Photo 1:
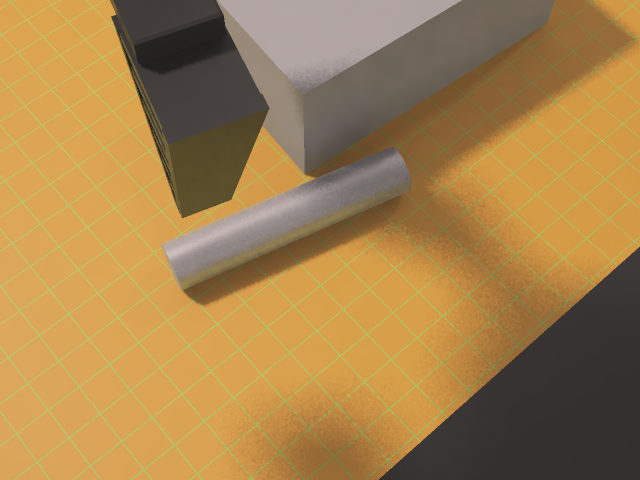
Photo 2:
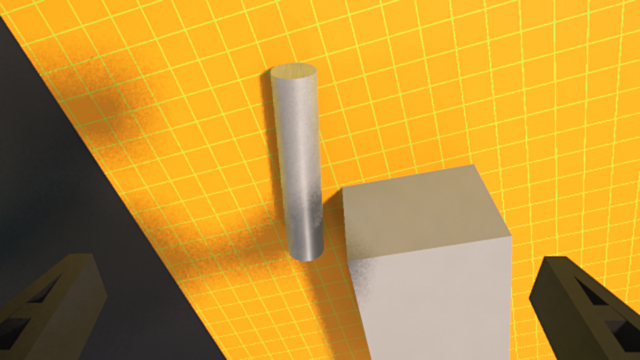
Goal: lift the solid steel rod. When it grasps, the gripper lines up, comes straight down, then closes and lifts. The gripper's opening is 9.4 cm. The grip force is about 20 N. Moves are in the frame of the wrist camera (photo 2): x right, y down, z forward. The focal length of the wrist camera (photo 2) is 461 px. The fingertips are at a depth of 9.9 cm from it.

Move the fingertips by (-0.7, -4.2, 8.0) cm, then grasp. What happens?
The fingers miss it, and close on air.
